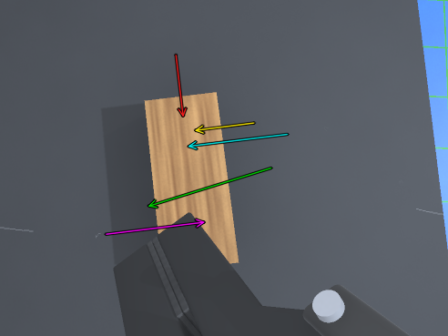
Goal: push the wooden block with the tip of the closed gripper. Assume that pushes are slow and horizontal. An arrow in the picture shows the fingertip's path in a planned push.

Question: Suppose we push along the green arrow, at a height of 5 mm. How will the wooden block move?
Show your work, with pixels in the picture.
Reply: The push goes from [271, 168] to [149, 206].
In the picture, it goes mostly left.
The center of mass is at [190, 179].
The push's line passes below the center of mass.
Pushing left, below the center of mass, turns it clockwise.
Answer: It slides, and turns clockwise by about 55° (seen from above).
